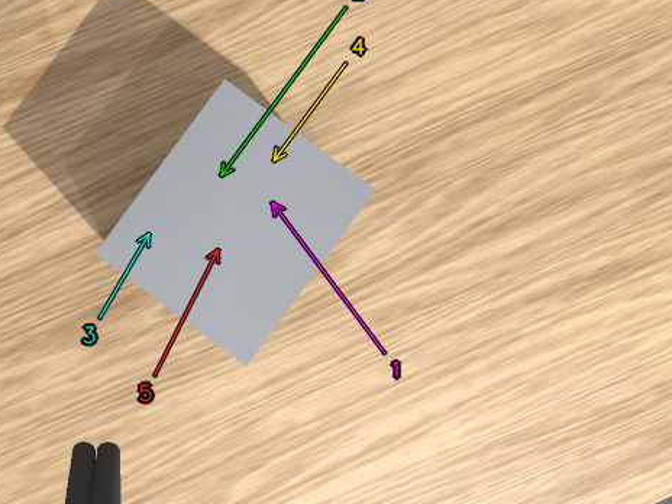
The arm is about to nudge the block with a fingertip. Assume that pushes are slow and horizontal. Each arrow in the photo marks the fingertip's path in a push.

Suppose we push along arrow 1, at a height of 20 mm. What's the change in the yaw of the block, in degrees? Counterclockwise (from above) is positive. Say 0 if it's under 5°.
28
